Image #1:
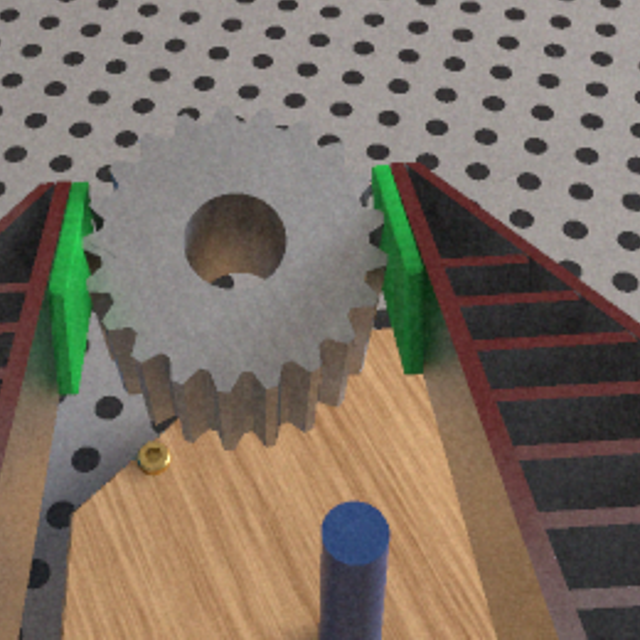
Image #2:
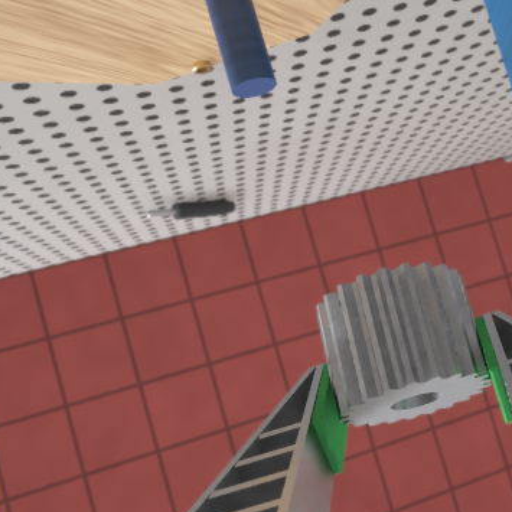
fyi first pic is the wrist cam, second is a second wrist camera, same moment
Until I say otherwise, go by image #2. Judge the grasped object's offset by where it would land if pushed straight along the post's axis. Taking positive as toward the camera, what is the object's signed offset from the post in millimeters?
+2.5 mm
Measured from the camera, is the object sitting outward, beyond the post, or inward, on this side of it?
Inward
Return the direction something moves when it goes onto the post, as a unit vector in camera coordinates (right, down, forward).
[-0.29, -0.95, 0.07]
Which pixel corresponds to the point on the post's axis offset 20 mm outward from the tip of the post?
(281, 180)
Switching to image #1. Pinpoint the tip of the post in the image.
(355, 532)
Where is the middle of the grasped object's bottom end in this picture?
(238, 315)
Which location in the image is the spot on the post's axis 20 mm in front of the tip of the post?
(359, 450)
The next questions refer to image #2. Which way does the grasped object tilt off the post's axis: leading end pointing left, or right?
right
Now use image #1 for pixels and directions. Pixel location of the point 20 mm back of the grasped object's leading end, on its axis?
(235, 246)
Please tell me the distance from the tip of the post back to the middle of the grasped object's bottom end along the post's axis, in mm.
48.7 mm
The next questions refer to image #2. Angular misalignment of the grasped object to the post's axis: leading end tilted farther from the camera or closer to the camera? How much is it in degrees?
farther, 18°
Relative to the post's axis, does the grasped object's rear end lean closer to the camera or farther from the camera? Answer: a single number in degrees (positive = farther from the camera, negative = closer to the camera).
-18
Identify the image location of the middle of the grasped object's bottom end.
(389, 296)
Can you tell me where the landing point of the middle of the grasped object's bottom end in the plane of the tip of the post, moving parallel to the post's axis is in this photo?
(320, 66)
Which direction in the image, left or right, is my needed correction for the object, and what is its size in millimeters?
Left, 13.9 mm
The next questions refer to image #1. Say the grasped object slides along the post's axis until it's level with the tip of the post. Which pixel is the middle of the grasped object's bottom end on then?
(250, 539)
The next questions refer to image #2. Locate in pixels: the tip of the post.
(254, 88)
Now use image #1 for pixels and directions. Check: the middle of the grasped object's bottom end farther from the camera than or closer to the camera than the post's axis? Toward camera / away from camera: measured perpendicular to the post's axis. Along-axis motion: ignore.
closer
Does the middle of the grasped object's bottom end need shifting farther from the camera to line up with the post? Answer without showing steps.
yes
